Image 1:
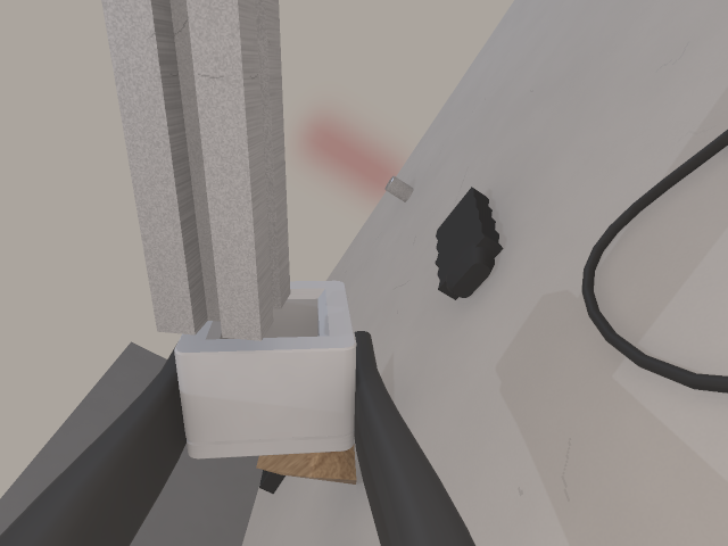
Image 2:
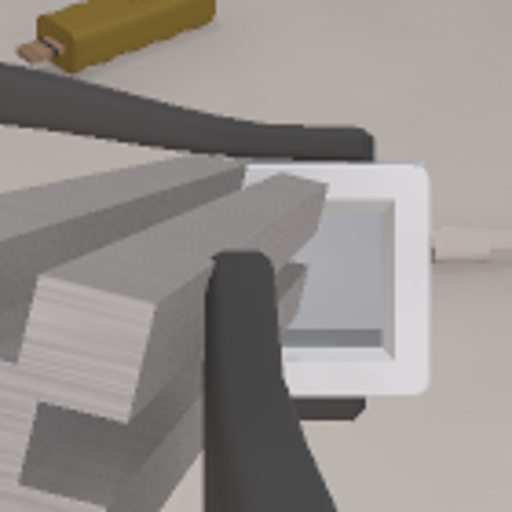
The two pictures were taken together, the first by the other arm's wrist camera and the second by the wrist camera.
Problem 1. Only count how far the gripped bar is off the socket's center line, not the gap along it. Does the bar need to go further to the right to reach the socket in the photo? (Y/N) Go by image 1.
Y
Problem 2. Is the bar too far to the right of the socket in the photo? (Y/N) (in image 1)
N
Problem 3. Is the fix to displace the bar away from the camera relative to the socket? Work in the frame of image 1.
Yes
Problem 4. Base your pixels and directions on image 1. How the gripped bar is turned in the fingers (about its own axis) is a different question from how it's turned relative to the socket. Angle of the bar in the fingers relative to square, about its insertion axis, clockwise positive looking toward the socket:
+13°
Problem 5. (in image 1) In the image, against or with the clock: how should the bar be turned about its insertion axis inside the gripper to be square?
against the clock
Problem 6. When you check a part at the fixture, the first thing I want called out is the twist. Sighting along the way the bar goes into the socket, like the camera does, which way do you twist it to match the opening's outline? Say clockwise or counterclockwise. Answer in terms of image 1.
counterclockwise
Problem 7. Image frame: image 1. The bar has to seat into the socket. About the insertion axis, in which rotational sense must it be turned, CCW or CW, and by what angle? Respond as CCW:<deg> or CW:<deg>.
CCW:13
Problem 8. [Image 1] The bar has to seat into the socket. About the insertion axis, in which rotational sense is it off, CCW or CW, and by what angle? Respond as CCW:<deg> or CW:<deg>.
CW:13
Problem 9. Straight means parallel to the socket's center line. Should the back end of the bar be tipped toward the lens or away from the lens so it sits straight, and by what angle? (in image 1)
Away from the lens, 2°
